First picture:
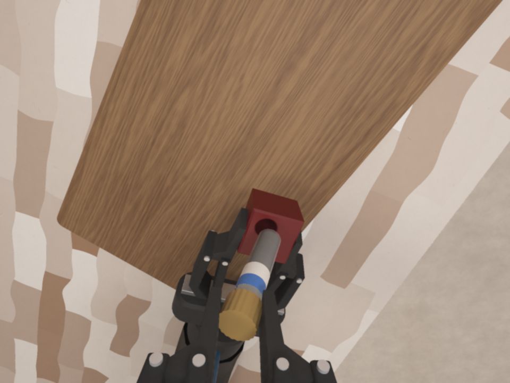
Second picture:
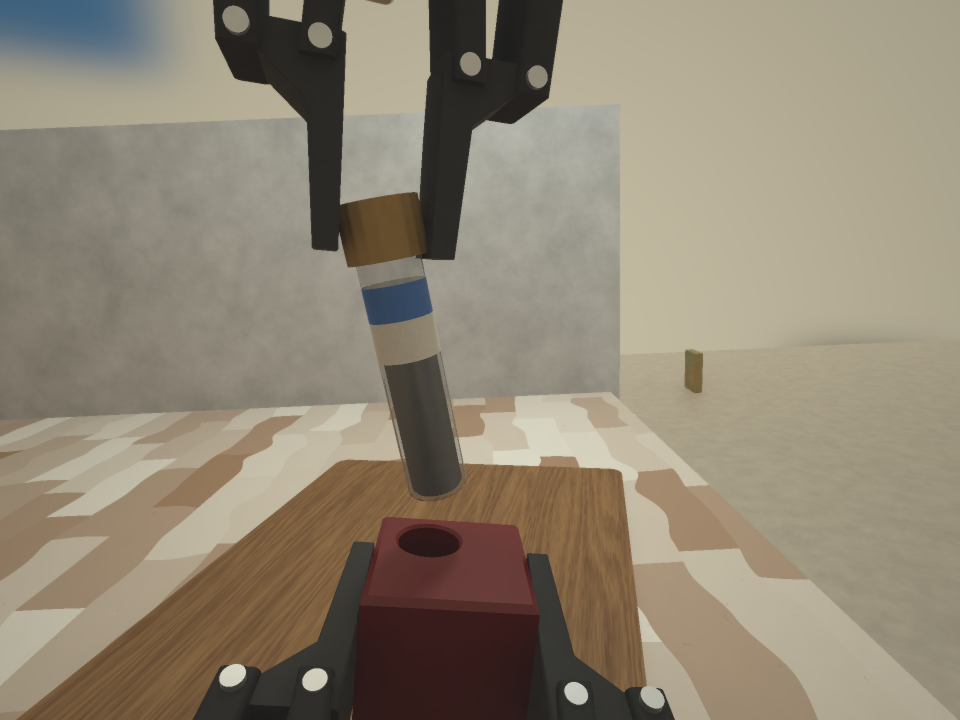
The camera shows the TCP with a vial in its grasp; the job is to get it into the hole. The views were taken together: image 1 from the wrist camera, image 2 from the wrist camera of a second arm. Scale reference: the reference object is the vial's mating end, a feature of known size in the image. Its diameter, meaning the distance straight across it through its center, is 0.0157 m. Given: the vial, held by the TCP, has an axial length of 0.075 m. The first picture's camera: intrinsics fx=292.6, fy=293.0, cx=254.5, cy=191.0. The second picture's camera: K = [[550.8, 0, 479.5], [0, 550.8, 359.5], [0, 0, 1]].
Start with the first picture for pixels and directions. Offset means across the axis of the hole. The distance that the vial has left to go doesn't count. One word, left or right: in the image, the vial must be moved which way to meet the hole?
left
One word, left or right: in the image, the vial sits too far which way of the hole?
right
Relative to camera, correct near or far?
Far
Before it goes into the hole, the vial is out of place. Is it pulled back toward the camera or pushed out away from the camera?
Pulled back
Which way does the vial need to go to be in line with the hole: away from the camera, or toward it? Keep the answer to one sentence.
It needs to go away from the camera.
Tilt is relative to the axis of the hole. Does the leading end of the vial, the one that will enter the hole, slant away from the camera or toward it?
away
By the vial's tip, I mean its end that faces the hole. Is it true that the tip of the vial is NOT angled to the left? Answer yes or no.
yes
